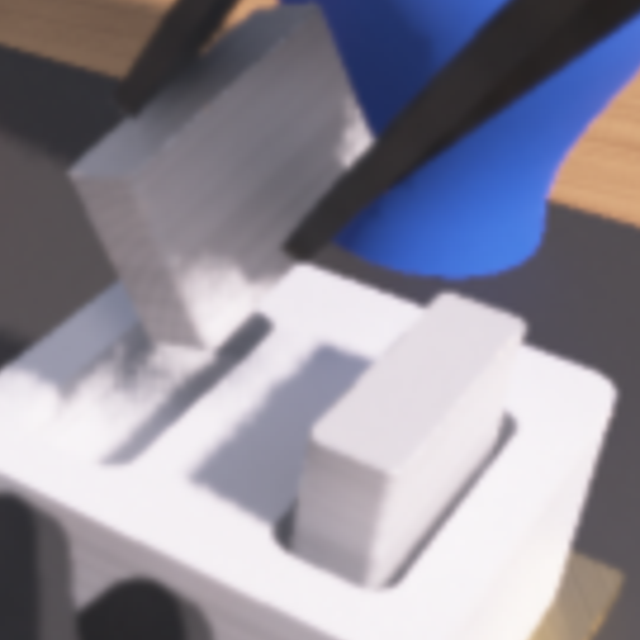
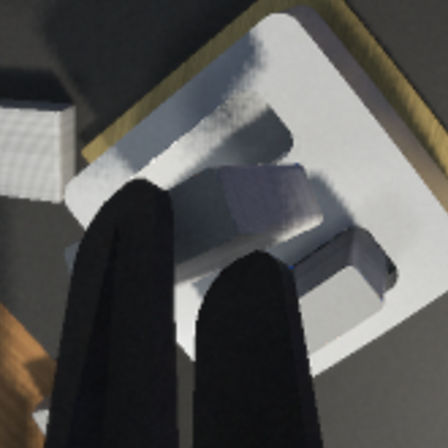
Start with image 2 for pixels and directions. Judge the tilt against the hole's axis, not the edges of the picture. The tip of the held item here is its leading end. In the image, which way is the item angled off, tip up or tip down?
Tip down

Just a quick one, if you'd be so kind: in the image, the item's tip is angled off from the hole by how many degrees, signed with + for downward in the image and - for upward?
+10°

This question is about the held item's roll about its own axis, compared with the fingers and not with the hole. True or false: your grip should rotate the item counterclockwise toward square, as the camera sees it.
True

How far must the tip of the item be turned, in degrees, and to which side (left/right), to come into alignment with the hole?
25 degrees, left

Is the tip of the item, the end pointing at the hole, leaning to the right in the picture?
Yes

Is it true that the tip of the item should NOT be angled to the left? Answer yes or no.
no

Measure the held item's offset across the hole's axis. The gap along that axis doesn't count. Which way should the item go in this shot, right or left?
It should go left.

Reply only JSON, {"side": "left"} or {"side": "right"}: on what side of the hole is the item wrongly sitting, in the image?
{"side": "right"}

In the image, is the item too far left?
No

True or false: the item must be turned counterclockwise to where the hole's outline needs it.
True

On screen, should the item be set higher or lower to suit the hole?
higher

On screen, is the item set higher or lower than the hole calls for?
lower
